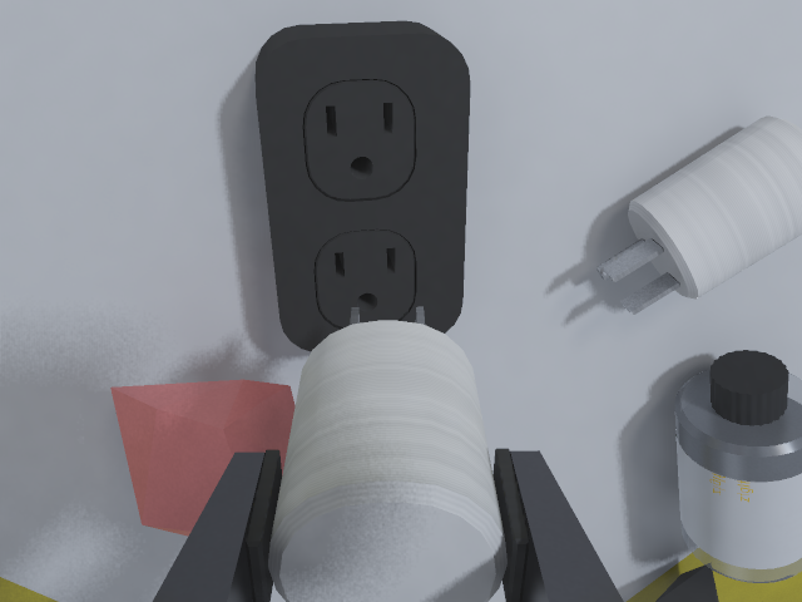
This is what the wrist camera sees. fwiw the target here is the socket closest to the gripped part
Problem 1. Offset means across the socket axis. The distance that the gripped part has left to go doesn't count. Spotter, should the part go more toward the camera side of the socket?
No
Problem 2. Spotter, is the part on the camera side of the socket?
Yes
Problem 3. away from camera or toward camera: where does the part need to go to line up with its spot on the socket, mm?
away from camera, 4.2 mm
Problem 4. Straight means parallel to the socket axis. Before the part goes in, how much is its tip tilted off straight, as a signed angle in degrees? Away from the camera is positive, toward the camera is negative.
+2.6°
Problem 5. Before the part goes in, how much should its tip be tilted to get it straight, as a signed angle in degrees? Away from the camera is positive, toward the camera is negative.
-2.6°
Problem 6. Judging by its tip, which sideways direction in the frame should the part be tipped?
Left
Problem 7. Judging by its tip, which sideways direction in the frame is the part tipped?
Right
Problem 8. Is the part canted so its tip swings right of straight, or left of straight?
Right
